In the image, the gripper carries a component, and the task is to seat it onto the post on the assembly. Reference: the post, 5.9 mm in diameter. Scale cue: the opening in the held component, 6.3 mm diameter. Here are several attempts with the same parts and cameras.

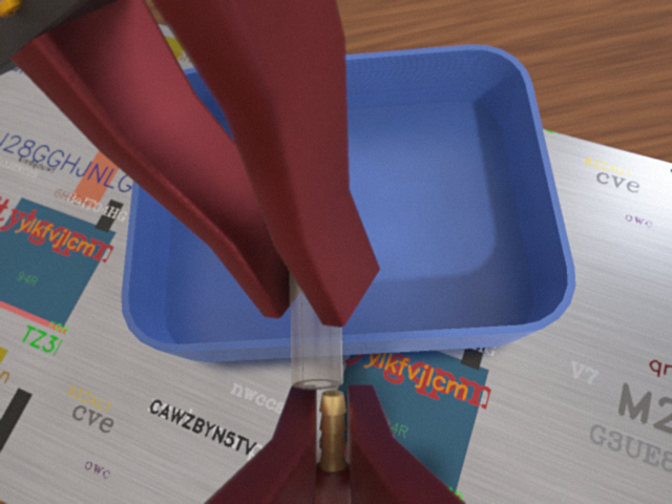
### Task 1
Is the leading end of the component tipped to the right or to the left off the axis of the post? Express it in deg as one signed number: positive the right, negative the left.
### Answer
1
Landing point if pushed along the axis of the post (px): (317, 390)
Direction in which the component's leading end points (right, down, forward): [0.02, 1.00, -0.07]

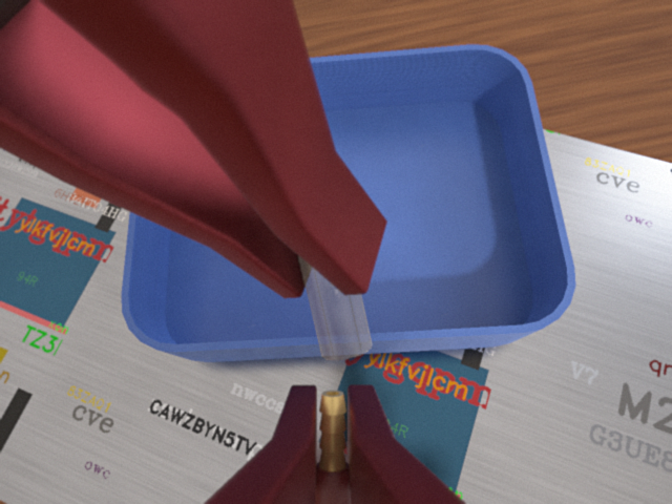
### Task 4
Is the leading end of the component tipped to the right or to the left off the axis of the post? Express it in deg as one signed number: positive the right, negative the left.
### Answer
12
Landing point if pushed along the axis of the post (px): (347, 391)
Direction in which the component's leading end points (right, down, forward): [0.22, 0.97, 0.10]

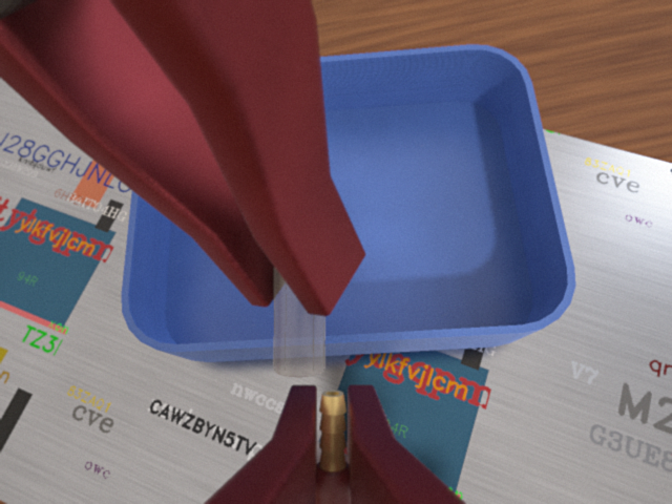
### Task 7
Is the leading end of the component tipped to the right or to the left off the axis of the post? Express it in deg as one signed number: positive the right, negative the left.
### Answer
-1
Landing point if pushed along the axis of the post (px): (299, 390)
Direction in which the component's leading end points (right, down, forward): [-0.02, 1.00, 0.02]

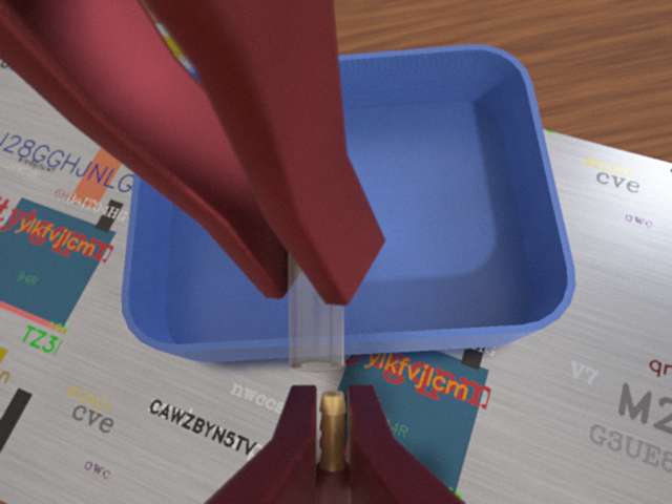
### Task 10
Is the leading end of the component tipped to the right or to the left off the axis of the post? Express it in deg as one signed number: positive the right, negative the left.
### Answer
0
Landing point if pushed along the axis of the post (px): (316, 399)
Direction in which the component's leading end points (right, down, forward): [0.00, 1.00, 0.01]

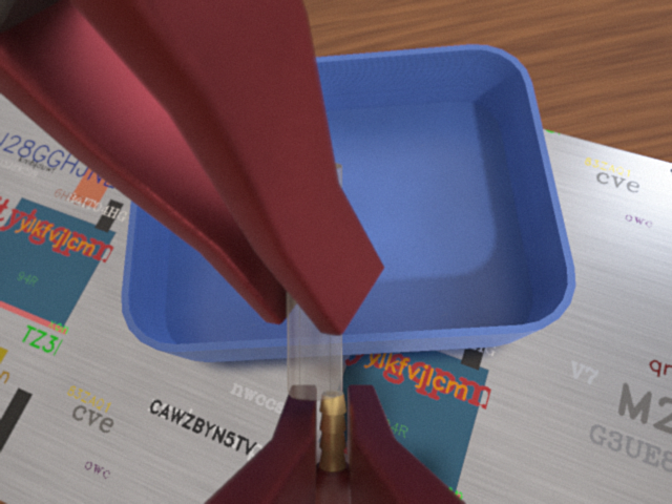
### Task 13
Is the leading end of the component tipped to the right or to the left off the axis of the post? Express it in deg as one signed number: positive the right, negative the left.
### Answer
0
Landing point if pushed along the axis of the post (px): (314, 400)
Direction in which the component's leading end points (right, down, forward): [0.00, 1.00, 0.01]

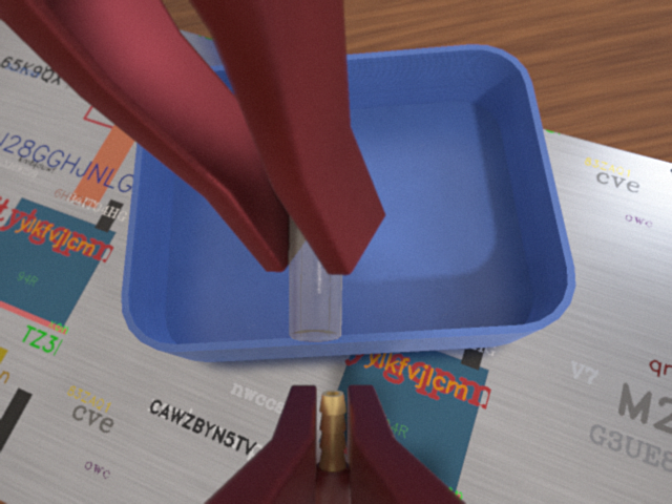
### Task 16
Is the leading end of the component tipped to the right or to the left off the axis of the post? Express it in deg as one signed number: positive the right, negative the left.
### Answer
-1
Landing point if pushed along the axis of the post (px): (315, 392)
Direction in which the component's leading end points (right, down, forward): [-0.01, 1.00, 0.08]

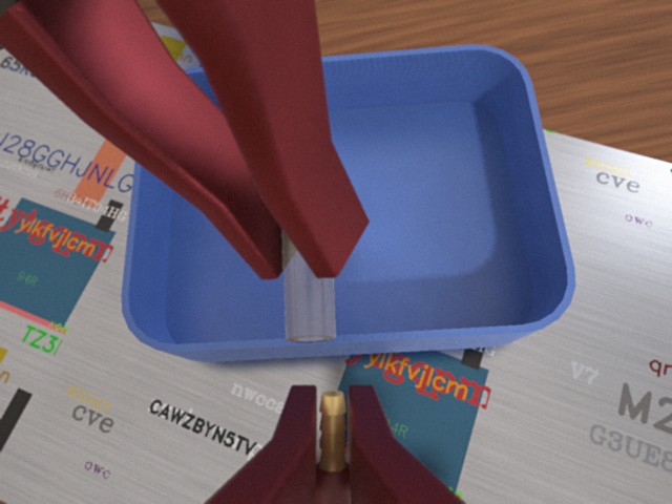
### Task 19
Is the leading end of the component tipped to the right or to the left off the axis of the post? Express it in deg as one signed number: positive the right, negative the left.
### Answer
2
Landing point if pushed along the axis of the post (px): (310, 387)
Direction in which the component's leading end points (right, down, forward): [0.04, 1.00, -0.04]

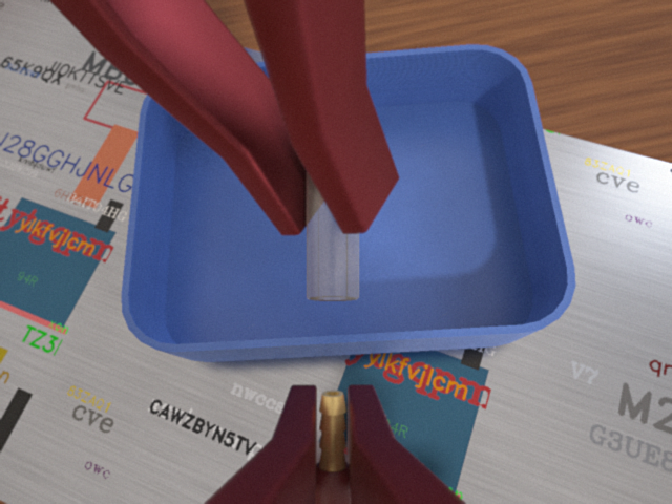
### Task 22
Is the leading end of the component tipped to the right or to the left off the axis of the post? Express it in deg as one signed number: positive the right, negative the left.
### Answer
0
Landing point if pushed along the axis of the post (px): (332, 393)
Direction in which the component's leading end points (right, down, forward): [0.00, 1.00, 0.01]
